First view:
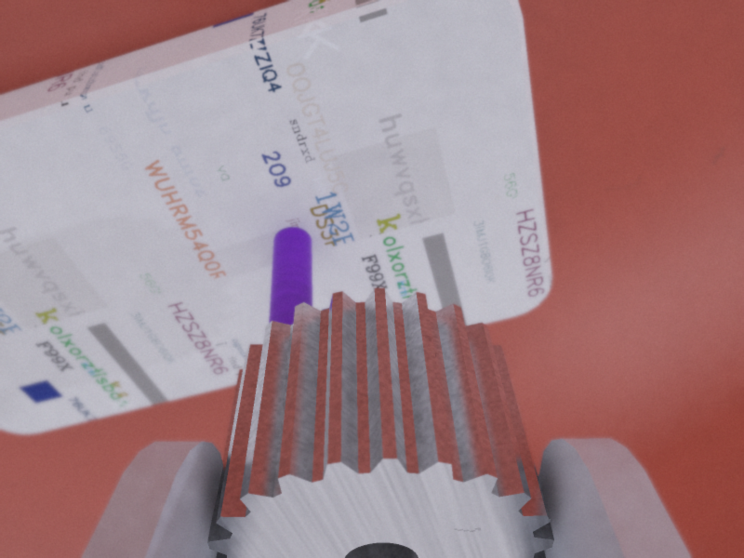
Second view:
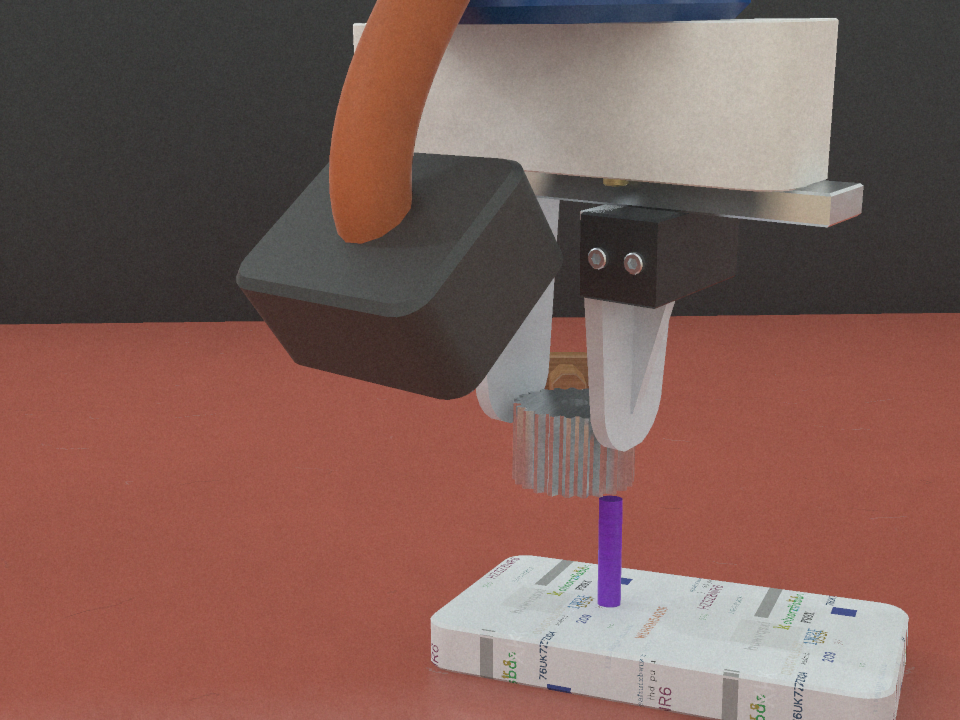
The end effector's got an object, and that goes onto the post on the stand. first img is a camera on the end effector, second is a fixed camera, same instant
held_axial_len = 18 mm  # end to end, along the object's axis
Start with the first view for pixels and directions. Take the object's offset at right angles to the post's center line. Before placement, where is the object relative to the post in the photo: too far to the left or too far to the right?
It's too far to the right.
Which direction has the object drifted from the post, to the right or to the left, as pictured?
It has drifted to the right.
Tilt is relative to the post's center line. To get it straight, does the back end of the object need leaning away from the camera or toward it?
Away from the camera
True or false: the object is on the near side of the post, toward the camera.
True
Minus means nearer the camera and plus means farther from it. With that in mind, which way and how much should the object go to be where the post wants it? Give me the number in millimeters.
+2 mm
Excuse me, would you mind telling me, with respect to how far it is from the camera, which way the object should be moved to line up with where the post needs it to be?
Farther from the camera
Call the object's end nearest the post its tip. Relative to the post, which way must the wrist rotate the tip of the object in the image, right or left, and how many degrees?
Left, 3 degrees
